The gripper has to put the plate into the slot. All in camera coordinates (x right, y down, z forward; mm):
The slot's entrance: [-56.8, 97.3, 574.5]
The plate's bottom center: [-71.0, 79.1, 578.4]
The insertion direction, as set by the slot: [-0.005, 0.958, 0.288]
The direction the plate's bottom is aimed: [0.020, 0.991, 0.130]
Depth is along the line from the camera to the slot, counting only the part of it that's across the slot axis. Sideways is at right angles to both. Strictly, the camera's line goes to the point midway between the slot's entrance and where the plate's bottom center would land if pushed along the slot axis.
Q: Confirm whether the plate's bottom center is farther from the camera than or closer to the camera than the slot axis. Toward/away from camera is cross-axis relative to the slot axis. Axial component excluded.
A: farther

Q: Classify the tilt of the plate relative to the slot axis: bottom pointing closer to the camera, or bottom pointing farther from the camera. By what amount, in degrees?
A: closer, 9.4 degrees

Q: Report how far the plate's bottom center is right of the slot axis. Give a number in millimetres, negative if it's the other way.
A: -13

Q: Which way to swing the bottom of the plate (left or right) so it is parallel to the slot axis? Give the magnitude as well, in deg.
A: left, 0.3 degrees
